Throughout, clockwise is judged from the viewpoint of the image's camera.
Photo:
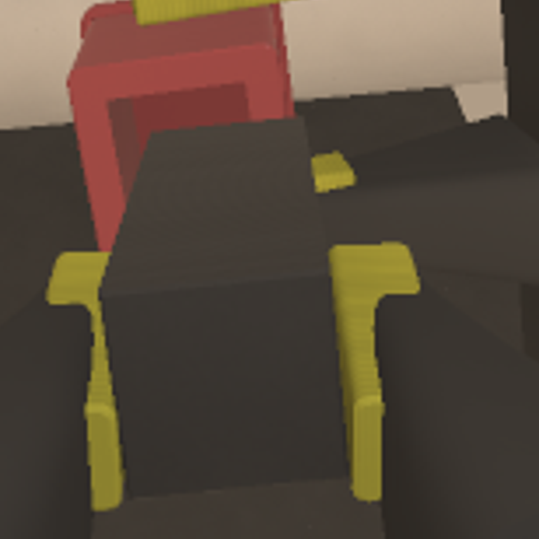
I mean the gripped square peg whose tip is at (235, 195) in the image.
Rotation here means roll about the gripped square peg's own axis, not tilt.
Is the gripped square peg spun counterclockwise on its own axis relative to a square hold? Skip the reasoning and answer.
Yes
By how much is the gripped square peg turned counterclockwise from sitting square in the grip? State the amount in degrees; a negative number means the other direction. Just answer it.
5
